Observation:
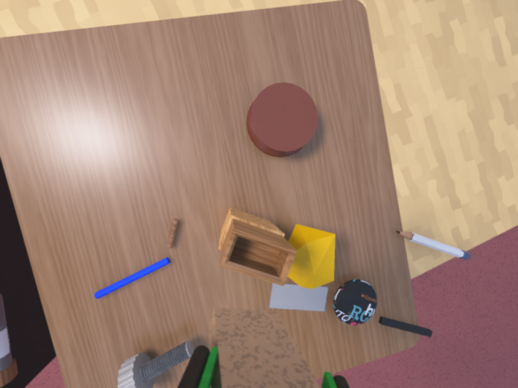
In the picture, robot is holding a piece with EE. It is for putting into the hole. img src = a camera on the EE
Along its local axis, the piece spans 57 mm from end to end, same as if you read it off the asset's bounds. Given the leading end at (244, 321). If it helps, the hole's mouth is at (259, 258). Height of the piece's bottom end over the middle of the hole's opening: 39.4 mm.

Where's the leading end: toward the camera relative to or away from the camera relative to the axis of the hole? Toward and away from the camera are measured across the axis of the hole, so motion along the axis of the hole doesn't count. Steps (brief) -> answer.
Leading end at (244, 321), hole at (259, 258)
Gap along the axis ≈ 39.4 mm
Pushed straight in, it lands at (239, 284)
Its miss has a component of 19.9 px away from the camera
Scale that way ≈ 1.53 px/mm
Offset = 19.9 / 1.53 = 13.0 mm
Answer: away

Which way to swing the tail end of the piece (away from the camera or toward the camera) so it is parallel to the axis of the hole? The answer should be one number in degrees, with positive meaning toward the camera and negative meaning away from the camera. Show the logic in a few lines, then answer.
If it were straight, the piece would be seen about 32° from end-on
It's seen about 36° from end-on
Its tail end leans 36 - 32 = 4° away from the camera, so its leading end points toward the camera
Answer: 4

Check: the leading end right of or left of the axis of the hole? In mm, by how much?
16.2 mm left

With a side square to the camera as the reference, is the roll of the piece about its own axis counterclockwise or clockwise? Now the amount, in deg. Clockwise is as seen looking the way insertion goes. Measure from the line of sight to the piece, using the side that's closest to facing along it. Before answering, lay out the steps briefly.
Across its leading end, its midline runs from (211, 319) to (275, 322)
Square to the camera, that would run from (211, 334) to (274, 308)
So it's rolled about 27° clockwise
Answer: 27° clockwise

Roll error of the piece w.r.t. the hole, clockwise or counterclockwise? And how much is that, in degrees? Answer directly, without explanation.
9° counterclockwise

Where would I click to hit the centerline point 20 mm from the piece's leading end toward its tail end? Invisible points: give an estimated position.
(254, 355)

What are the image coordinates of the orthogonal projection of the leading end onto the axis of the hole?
(271, 284)
